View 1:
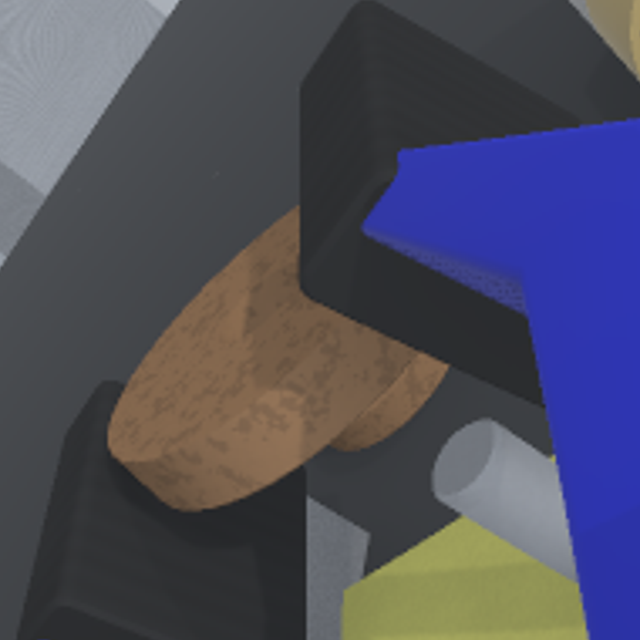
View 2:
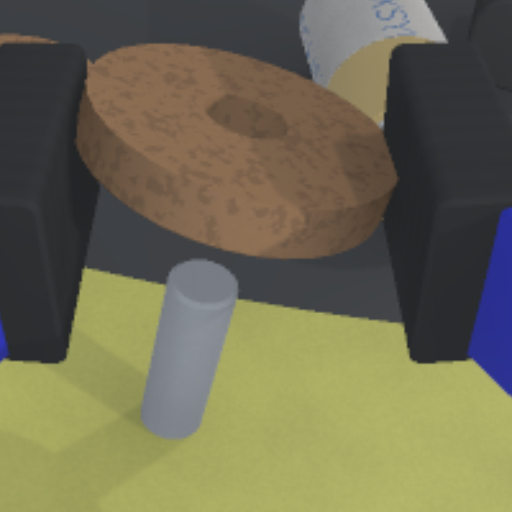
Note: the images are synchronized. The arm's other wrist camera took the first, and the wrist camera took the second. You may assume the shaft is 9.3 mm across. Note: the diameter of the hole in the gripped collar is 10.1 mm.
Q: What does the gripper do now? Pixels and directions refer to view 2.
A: Swing the gripped collar's back end 5° left and 9° toward the camera, pivoting on its leading end. Shift the gripped collar 1 mm toward the camera. Then guide it straight on.
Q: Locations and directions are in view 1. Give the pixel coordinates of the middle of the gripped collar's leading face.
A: (309, 351)
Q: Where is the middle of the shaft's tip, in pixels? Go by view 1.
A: (462, 458)
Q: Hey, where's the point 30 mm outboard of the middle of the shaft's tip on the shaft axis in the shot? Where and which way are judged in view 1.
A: (218, 289)
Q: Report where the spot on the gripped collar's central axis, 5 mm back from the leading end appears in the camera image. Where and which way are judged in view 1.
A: (272, 313)
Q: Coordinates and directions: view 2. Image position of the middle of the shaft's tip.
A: (204, 281)
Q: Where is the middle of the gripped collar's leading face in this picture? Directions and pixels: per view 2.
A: (230, 163)
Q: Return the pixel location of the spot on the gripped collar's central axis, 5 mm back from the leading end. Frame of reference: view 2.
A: (242, 127)
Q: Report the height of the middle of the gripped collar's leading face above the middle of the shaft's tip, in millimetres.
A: 19 mm
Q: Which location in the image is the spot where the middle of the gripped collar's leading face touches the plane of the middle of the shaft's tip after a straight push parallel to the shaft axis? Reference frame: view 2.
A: (203, 277)
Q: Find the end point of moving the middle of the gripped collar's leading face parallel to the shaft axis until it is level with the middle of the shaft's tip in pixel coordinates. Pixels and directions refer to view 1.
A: (460, 454)
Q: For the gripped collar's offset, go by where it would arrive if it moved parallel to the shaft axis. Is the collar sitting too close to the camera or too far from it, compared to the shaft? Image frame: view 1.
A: Too far
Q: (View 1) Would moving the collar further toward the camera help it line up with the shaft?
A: Yes
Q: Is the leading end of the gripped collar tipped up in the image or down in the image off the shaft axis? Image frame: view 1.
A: Down
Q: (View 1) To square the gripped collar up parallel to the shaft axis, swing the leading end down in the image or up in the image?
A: Up
